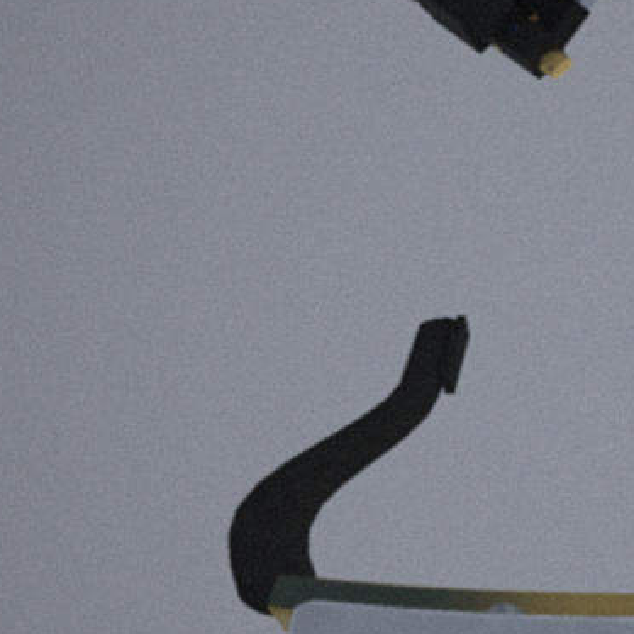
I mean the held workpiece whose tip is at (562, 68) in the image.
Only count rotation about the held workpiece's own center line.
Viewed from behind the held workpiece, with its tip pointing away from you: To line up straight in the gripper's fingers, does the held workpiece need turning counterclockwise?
no
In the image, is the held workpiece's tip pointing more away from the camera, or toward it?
toward
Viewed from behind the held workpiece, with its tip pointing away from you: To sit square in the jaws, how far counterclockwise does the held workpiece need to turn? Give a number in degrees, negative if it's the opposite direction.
-18
